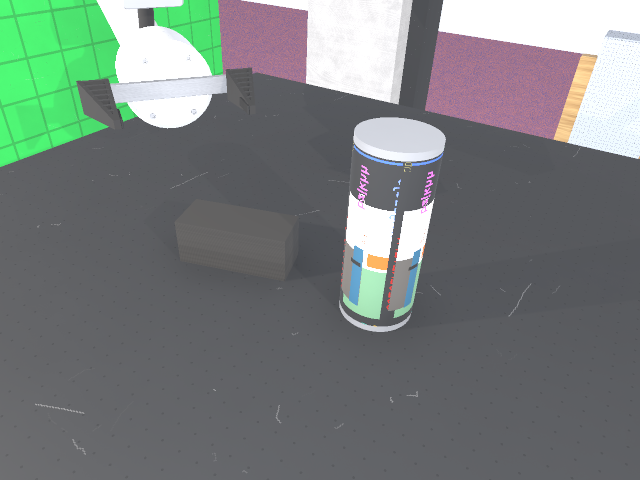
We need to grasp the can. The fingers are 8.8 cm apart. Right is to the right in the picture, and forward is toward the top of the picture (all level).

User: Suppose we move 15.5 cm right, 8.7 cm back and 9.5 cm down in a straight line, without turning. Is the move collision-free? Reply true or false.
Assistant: false
